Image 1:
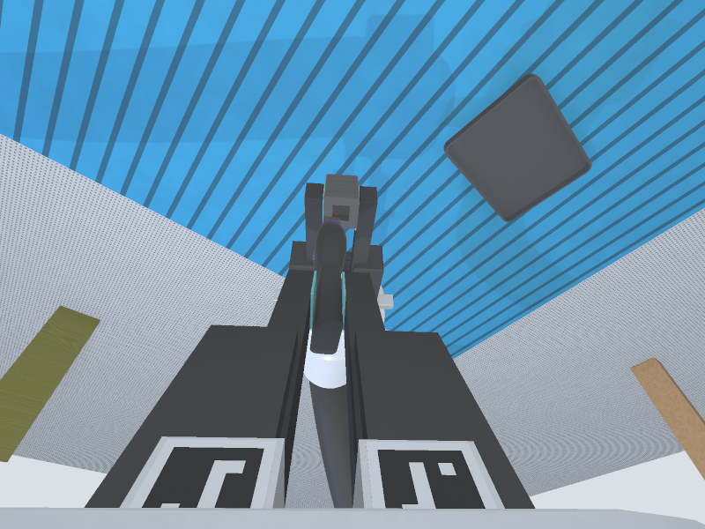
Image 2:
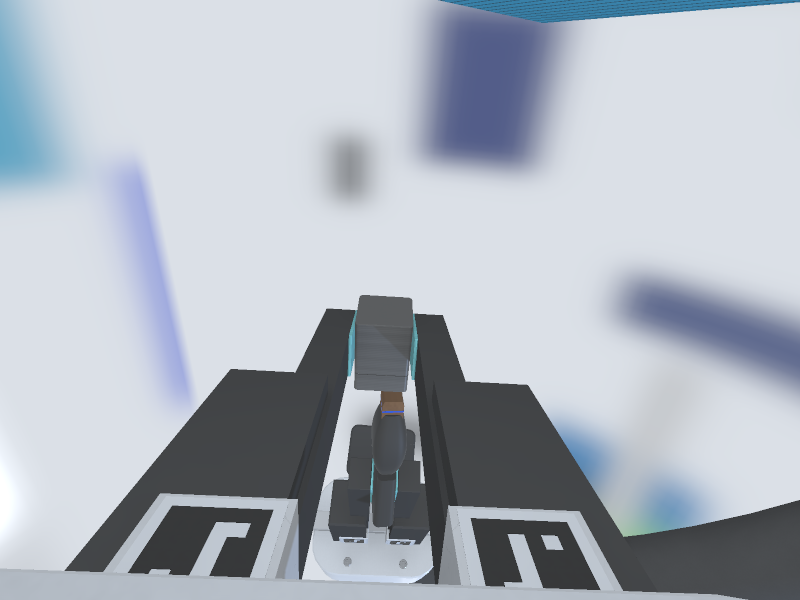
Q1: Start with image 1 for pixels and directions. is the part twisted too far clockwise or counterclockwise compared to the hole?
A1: clockwise
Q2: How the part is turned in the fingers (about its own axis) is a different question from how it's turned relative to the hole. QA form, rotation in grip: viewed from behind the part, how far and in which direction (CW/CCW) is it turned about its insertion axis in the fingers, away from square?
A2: 6° CW
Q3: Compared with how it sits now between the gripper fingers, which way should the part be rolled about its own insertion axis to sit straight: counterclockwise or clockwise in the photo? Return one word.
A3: counterclockwise
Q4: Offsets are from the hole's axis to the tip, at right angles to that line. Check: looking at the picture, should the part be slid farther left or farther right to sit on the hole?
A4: Farther right
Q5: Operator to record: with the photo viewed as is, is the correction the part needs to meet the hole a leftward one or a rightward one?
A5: Rightward
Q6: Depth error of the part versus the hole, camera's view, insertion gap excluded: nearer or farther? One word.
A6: nearer
